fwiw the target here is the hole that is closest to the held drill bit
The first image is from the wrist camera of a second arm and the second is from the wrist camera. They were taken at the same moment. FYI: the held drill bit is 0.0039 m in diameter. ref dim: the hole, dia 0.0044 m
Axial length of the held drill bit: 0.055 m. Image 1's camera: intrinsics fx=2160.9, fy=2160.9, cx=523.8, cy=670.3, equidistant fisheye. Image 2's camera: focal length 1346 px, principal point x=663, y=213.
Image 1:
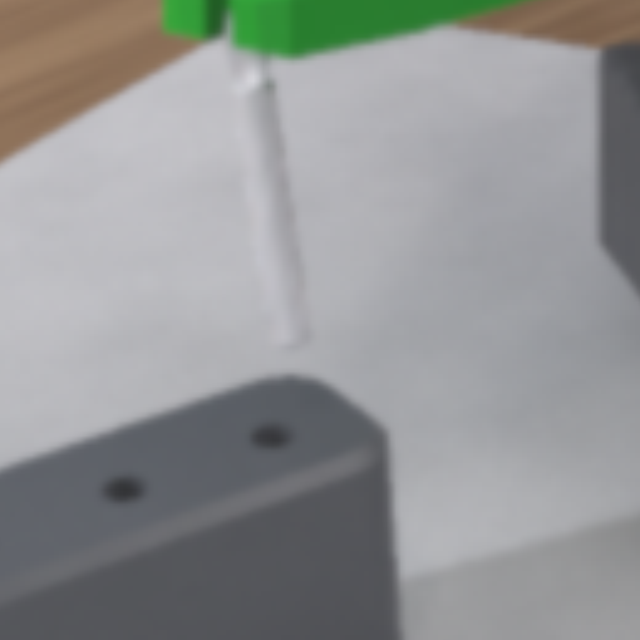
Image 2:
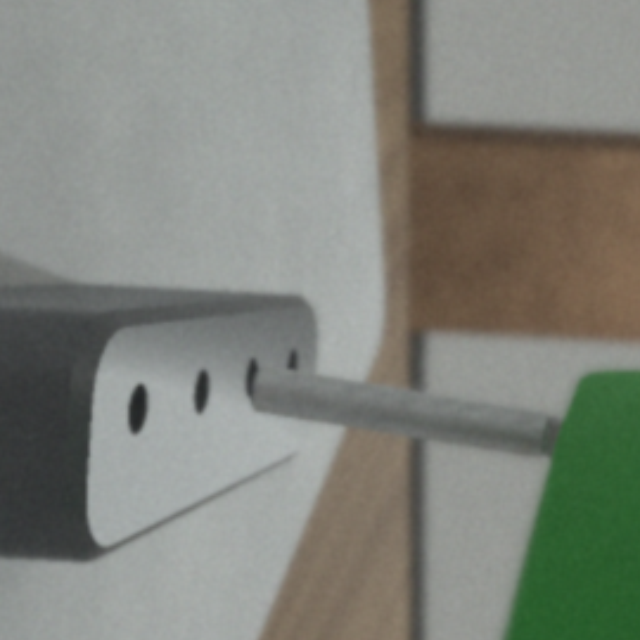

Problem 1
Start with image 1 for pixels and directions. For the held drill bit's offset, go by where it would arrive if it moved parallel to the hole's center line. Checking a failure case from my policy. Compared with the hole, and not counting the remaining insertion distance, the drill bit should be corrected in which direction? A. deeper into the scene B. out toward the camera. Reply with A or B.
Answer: A
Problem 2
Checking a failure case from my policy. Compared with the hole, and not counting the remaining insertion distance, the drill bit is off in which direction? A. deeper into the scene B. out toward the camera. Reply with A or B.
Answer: B
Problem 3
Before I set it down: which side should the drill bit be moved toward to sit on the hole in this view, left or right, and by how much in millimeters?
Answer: Left, 2 millimeters
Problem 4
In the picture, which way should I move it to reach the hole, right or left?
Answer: left
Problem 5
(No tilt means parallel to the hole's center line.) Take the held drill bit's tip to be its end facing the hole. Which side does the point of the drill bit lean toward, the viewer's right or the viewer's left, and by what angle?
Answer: The viewer's right, 4°
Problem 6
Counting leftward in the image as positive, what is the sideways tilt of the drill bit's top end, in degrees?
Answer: 4°
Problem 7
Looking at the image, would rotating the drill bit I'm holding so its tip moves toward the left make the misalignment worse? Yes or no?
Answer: No
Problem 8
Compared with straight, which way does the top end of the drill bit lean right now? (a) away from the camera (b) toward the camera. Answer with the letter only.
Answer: a
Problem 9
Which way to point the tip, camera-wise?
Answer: Away from the camera.
